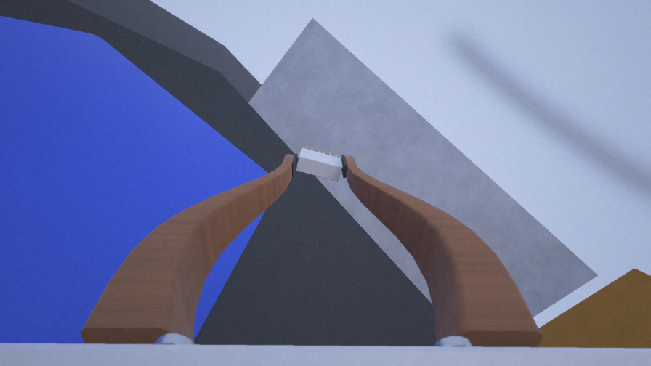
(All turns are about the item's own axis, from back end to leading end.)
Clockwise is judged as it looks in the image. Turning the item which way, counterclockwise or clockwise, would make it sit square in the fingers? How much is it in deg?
14.1° counterclockwise
